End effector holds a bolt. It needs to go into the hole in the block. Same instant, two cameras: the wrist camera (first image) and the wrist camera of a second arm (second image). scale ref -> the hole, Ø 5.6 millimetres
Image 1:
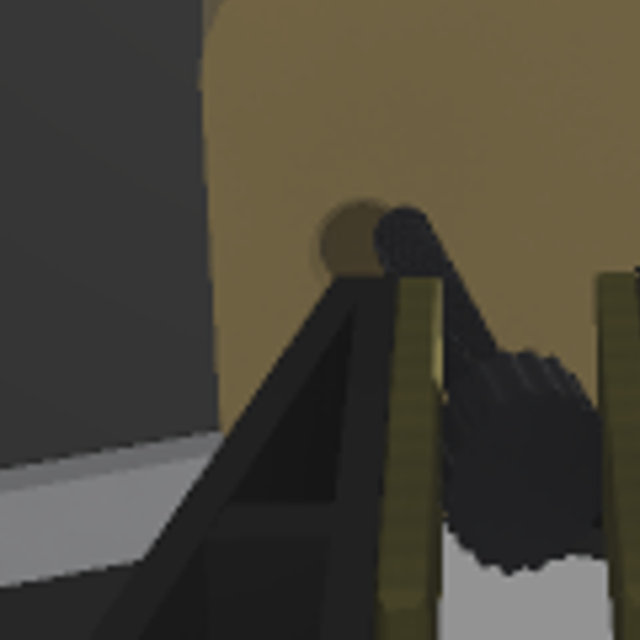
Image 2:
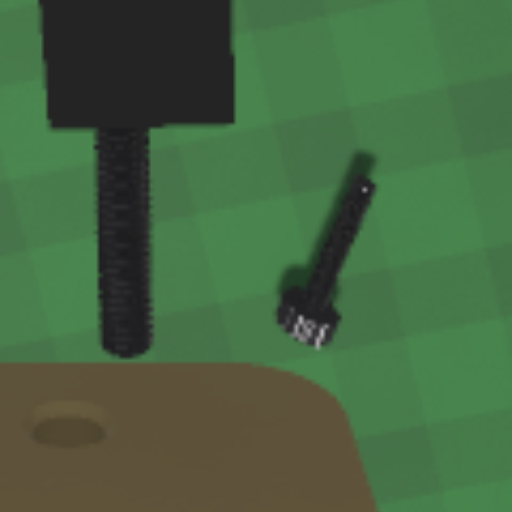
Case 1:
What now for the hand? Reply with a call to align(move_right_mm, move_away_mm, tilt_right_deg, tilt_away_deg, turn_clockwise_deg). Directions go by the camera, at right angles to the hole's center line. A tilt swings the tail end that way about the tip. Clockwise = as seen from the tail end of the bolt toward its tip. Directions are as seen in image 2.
align(-4.3, 2.4, 1, 10, 0)
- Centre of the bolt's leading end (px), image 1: [400, 234]
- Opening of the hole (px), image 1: [361, 250]
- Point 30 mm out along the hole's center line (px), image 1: [399, 534]
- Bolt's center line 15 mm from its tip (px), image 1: [468, 362]
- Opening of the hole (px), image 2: [68, 423]
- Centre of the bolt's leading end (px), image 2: [126, 342]
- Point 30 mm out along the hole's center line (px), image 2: [68, 23]
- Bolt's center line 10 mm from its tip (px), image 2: [123, 218]
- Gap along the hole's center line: 7 mm
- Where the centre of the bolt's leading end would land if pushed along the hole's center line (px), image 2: [126, 439]
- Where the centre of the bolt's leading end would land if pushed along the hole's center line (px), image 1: [391, 182]
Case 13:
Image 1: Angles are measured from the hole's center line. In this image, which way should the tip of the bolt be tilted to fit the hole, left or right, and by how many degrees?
Right, 10 degrees
